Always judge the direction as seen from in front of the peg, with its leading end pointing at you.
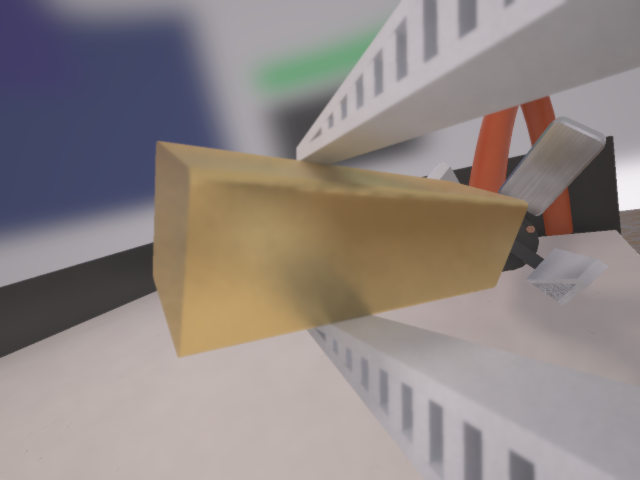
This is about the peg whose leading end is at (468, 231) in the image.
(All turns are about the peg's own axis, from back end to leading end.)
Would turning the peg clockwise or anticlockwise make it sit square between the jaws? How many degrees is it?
clockwise, 21°

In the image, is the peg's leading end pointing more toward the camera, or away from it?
away

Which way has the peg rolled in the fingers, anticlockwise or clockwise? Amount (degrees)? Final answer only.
anticlockwise, 21°
